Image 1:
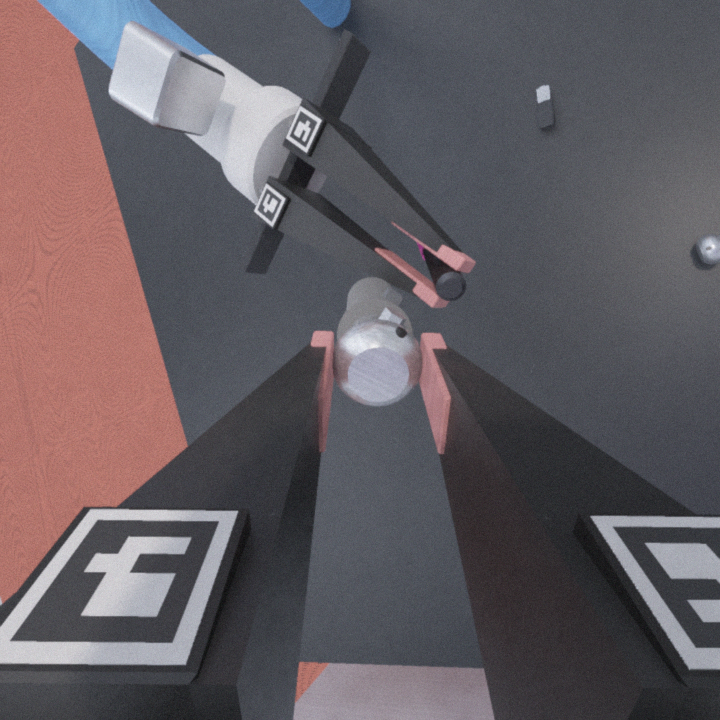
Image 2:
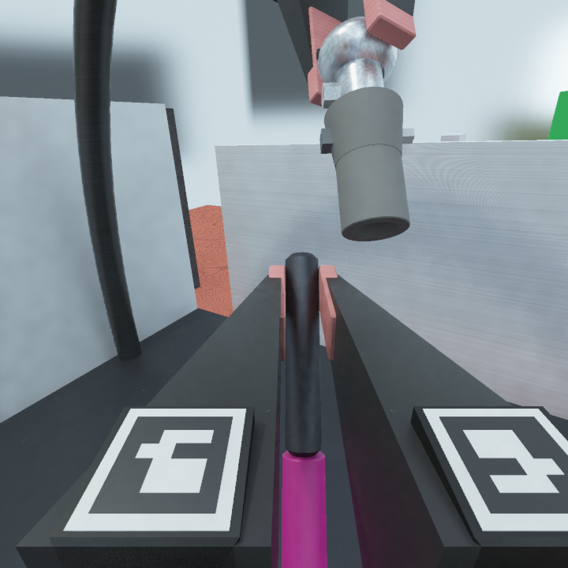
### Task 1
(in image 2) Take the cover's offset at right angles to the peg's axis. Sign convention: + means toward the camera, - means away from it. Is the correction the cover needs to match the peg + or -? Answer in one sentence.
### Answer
The correction is -.
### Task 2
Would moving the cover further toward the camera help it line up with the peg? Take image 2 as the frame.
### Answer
No
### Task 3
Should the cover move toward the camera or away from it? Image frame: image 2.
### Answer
away
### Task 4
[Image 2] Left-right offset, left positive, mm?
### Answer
-25.1 mm
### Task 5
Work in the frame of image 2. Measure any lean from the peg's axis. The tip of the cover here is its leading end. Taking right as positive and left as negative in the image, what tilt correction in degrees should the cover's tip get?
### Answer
-3°
